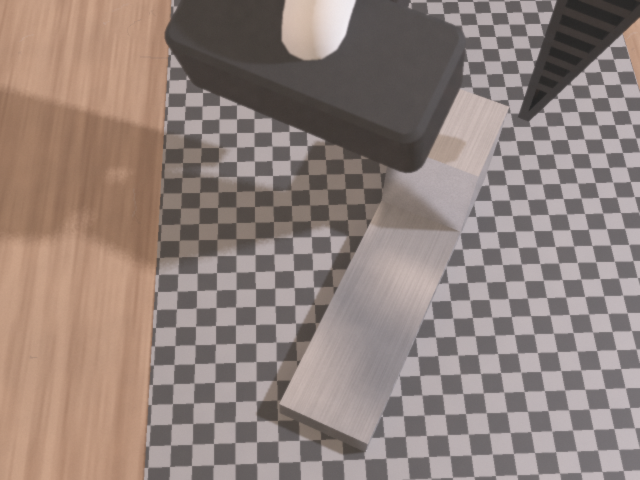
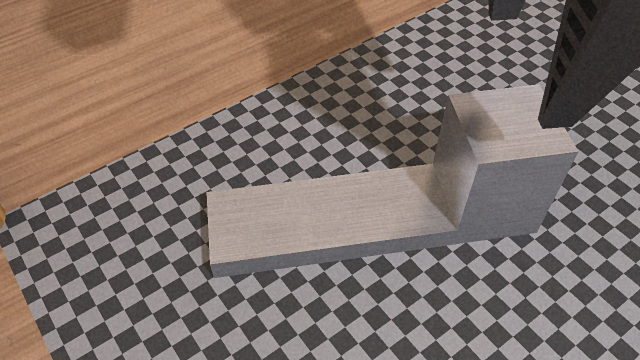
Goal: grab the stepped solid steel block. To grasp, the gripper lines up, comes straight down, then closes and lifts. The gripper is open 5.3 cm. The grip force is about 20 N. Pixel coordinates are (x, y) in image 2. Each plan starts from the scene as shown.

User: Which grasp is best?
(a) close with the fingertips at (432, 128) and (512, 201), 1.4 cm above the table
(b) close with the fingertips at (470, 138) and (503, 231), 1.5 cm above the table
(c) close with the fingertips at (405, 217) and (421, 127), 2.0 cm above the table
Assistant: (b)
